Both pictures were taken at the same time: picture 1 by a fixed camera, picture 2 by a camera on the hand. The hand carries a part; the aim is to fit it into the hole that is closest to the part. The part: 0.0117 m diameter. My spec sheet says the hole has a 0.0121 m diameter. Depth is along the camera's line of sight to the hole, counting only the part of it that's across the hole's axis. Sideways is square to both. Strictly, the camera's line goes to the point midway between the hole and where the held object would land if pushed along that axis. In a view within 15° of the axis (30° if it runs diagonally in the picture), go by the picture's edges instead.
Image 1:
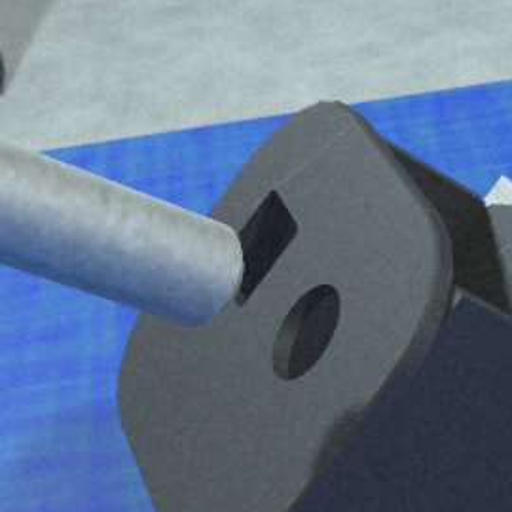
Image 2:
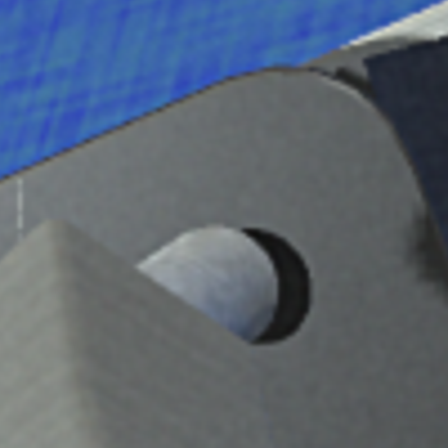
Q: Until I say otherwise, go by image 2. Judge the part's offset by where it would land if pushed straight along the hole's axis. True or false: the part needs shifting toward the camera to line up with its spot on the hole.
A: False
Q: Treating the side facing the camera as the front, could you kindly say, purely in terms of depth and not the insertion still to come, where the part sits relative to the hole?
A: In front of it
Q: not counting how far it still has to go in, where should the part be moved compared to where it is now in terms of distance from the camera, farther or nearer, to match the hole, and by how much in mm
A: farther, 4.2 mm
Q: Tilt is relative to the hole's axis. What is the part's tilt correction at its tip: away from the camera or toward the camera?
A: The tip needs 9° toward the camera.
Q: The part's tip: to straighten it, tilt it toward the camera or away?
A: Toward, by 9°.
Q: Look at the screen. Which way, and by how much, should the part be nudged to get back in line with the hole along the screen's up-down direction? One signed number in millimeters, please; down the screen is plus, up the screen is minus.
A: +1.7 mm
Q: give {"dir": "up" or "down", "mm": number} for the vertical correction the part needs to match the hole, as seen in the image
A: {"dir": "down", "mm": 1.7}
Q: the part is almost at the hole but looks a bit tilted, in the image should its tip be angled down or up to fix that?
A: its tip should be angled down.
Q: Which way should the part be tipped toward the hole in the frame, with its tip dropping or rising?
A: dropping
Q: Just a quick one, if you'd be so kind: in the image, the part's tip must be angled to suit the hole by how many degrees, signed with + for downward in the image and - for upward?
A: +4°
